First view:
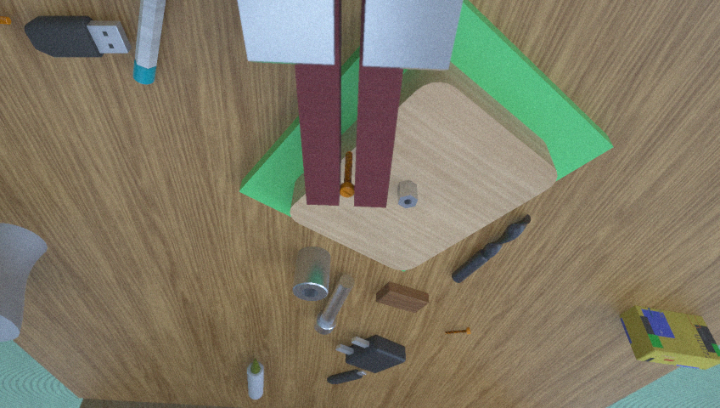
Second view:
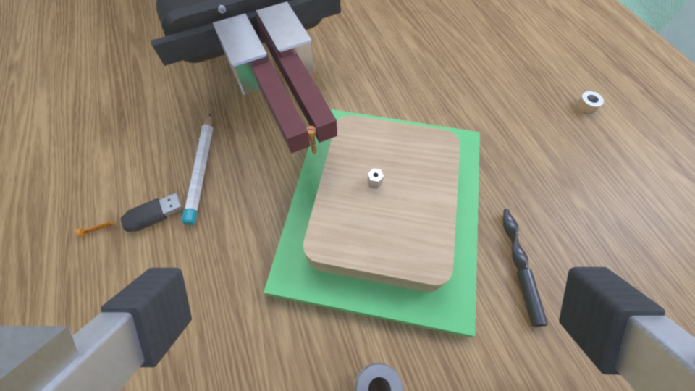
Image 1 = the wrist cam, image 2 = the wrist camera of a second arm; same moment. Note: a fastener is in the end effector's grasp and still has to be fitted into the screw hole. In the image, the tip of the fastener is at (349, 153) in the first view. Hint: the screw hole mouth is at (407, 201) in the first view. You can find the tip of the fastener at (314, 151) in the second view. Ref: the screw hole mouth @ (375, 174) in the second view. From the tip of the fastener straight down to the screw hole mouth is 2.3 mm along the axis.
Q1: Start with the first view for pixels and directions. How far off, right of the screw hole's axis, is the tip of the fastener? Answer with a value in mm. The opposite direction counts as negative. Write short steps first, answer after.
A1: Leading end at (349, 153), screw hole at (407, 201)
Gap along the axis ≈ 2.3 mm
Pushed straight in, it lands at (349, 150)
Its miss has a component of 57.6 px left
Scale that way ≈ 2.3 px/mm
Offset = 57.6 / 2.3 = 25.0 mm
Answer: -25.0
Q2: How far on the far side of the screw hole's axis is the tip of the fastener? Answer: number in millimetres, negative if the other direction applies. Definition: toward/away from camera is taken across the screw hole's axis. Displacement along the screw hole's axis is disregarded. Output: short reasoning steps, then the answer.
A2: The first view: leading end at (349, 153), screw hole at (407, 201)
The second view: leading end at (314, 151), screw hole at (375, 174)
Let g be the gap along the axis, d the offset away from the first view's camera, and s the offset to the right in the first view
s ≈ -25.1 mm
In the first view it looks -21.0 mm out along the axis: 0.75 g + 0.66 d + 0.05 s = -21.0
In the second view it looks 9.1 mm out along the axis: 0.53 g - 0.66 d + 0.54 s = 9.1
Solving: g = 2.3 mm, d = -32.5 mm
Answer: -32.5
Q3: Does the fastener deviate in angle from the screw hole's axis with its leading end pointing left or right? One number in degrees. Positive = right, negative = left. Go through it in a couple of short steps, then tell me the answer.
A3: Leading end at (349, 153)
20 mm back along its center line: (347, 190)
If it were straight, that would be at (347, 190)
The difference has a component of 0.0 px right
At about 2.66 px/mm, that's 0.0 / 2.66 = 0.0 mm
Its back end leans asin(0.0 / 20) = 0° that way
Answer: 0
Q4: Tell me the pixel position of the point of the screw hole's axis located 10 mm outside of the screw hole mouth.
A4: (409, 218)
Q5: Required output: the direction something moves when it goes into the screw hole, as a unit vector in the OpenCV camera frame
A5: [0.02, -0.75, 0.66]
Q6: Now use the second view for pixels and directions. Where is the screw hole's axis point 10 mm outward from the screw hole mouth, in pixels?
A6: (377, 165)
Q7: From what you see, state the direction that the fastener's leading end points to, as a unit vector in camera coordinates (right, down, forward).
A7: [0.00, 0.45, 0.89]
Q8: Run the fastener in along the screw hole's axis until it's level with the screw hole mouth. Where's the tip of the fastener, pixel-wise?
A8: (314, 153)
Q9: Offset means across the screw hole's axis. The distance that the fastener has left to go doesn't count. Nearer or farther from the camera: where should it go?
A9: nearer
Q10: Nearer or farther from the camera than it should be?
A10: farther
